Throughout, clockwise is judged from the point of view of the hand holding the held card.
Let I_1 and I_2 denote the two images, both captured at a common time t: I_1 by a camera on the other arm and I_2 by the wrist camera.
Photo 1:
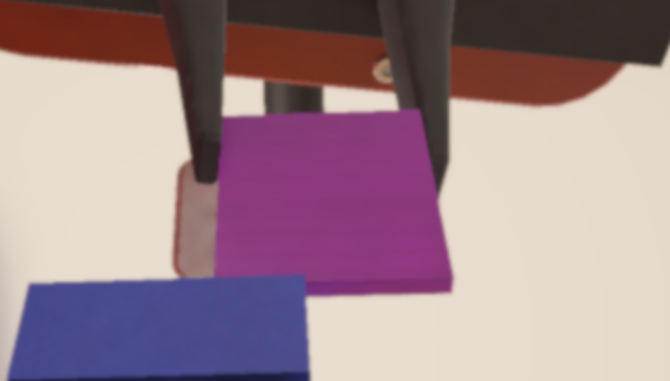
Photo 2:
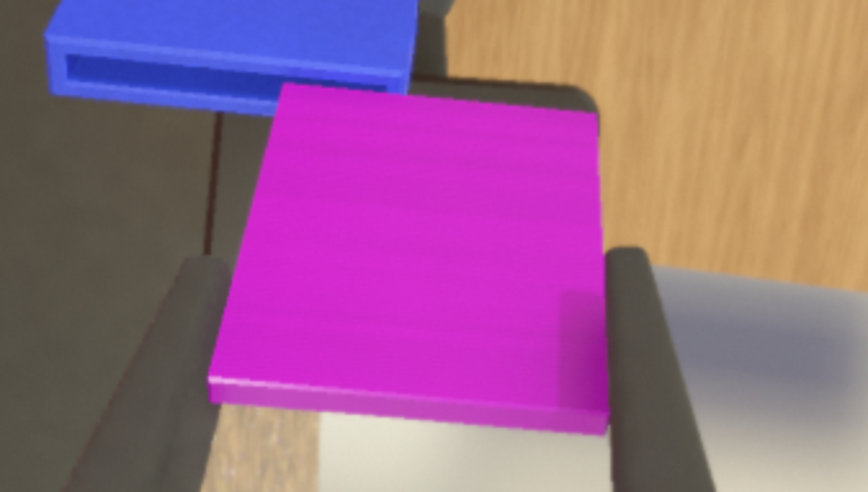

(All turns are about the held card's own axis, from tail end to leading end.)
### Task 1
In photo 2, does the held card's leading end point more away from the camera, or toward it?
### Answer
Away

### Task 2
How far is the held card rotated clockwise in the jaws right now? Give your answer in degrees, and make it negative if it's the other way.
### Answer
+9

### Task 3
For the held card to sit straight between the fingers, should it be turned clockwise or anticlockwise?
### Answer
Anticlockwise
